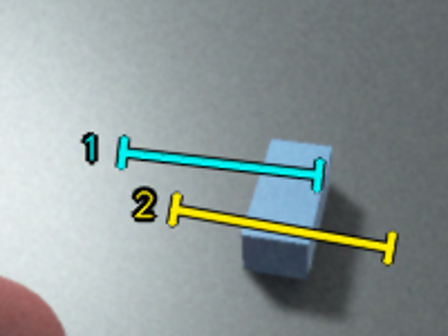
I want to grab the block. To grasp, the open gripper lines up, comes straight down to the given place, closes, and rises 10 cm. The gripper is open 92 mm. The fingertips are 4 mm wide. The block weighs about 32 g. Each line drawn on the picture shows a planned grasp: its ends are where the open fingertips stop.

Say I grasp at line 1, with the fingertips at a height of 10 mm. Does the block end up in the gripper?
No.
